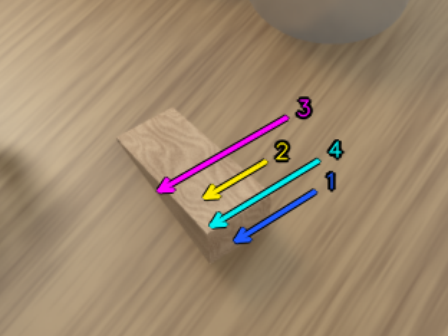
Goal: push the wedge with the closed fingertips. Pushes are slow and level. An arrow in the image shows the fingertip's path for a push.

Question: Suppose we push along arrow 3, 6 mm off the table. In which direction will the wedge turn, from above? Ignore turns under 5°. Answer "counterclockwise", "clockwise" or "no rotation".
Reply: counterclockwise
